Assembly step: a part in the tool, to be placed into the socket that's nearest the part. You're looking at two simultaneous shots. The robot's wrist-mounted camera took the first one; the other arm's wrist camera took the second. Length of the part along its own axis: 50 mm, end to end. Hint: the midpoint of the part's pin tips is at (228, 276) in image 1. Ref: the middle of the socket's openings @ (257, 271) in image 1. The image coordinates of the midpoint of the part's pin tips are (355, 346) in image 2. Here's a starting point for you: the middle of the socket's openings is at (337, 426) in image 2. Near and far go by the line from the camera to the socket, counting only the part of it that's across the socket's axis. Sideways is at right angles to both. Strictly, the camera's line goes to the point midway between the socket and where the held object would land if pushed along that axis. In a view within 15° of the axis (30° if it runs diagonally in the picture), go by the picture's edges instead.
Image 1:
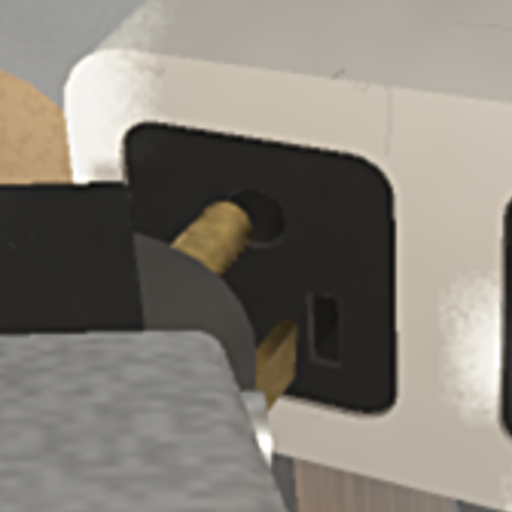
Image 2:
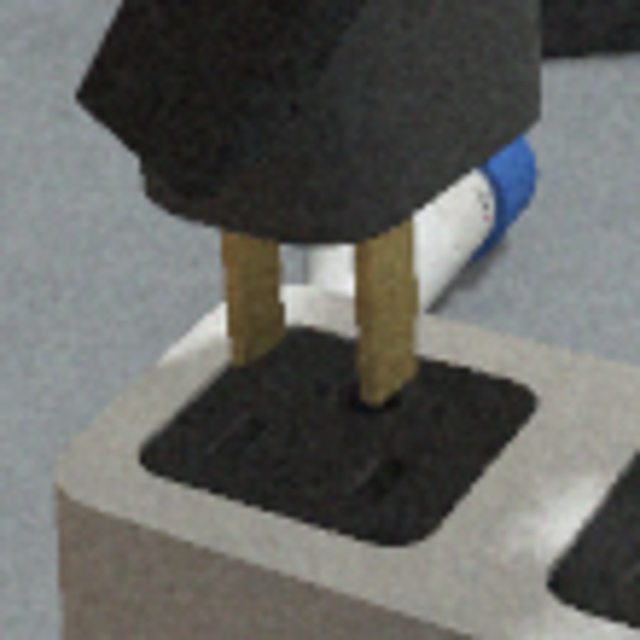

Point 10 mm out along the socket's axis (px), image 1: (214, 333)
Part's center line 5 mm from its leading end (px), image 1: (201, 307)
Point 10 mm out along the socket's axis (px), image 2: (338, 326)
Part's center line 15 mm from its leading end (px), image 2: (345, 190)
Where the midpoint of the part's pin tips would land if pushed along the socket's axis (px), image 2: (354, 407)
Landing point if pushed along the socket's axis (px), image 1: (254, 240)
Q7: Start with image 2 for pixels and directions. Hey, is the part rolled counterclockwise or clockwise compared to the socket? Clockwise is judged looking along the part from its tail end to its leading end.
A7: Clockwise
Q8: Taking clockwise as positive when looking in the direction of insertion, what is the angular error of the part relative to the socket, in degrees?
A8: 6°
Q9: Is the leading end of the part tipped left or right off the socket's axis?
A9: Right
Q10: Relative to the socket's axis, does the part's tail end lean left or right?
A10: Left
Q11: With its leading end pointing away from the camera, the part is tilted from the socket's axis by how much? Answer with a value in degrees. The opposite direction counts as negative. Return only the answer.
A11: -2
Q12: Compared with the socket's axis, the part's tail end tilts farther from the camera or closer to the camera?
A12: Farther
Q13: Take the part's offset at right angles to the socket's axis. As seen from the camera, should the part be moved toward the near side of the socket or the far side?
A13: near
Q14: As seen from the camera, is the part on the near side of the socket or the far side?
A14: far
